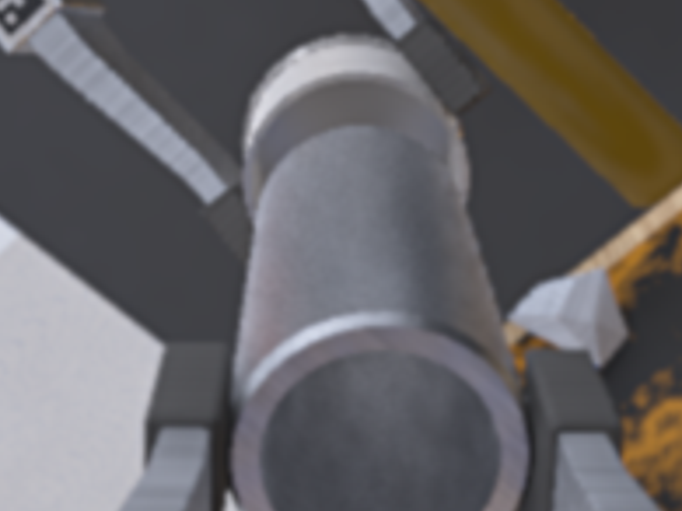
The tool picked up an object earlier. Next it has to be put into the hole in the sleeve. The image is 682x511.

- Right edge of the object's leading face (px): (464, 218)
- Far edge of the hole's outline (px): (363, 278)

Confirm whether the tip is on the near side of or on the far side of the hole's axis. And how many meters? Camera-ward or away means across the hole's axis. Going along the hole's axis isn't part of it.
0.000 m
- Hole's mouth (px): (356, 181)
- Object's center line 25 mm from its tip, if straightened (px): (365, 279)
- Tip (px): (361, 226)

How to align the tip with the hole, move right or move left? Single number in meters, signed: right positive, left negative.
0.000

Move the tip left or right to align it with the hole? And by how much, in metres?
0.000 m

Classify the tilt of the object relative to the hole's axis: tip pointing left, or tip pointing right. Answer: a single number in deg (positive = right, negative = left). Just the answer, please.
0.0
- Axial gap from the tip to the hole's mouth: 0.027 m
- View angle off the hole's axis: 18.6 degrees
